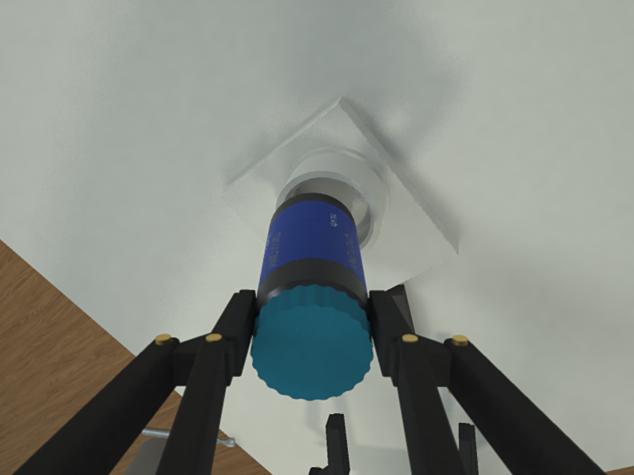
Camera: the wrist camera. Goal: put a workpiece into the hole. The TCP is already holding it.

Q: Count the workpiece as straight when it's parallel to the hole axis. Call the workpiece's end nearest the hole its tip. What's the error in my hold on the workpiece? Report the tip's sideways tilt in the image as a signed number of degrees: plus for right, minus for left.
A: -11°
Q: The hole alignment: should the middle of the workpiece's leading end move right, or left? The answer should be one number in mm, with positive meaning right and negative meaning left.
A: 4.5
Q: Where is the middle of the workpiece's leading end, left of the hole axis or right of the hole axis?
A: Left
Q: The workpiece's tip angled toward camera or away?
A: away
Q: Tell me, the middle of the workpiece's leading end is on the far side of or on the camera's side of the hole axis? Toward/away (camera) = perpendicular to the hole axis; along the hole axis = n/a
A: Far side
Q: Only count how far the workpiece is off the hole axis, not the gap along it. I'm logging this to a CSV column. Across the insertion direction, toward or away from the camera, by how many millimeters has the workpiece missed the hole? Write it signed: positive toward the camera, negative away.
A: -1.7
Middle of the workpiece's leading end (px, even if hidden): (312, 231)
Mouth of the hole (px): (327, 220)
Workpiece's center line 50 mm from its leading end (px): (312, 284)
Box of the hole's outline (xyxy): [285, 180, 370, 255]
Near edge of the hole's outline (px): (342, 185)
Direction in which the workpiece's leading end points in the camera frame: [-0.01, -0.46, 0.89]
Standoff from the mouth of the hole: 12.3 mm
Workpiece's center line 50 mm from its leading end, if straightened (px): (285, 291)
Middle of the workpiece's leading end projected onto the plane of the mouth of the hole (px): (318, 219)
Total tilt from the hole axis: 15 degrees
